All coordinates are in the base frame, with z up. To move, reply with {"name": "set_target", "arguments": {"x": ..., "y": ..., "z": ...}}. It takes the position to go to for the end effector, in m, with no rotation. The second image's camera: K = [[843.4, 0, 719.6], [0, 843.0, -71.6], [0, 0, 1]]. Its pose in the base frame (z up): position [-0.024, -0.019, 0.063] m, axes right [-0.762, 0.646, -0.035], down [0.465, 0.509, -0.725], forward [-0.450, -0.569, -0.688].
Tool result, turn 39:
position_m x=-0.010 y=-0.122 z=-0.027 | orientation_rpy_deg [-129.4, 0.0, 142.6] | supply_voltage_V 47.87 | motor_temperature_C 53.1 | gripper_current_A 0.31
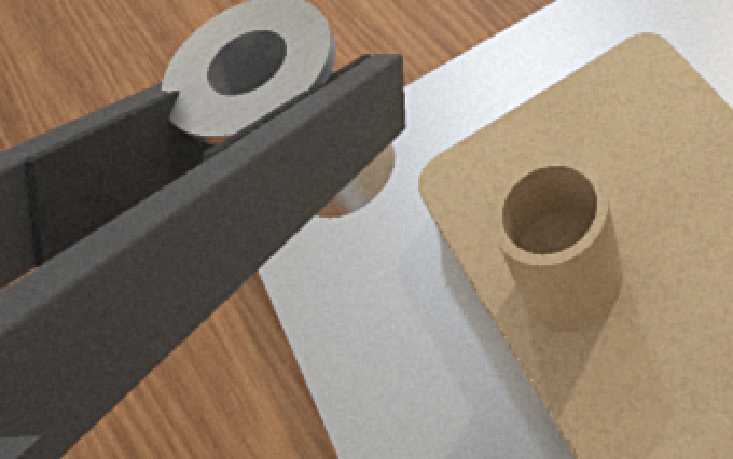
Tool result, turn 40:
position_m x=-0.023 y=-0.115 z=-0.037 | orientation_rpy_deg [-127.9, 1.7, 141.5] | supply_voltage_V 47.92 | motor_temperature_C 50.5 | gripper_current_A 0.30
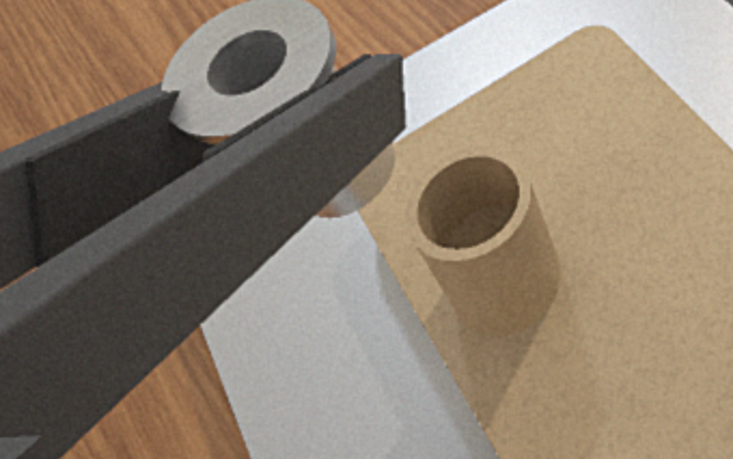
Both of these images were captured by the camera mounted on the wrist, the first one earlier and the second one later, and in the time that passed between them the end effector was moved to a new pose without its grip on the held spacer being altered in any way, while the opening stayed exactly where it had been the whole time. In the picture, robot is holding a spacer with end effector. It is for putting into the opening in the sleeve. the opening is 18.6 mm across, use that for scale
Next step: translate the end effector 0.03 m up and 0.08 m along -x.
{"name": "set_target", "arguments": {"x": -0.103, "y": -0.115, "z": -0.007}}

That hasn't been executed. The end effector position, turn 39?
x=-0.010 y=-0.122 z=-0.027
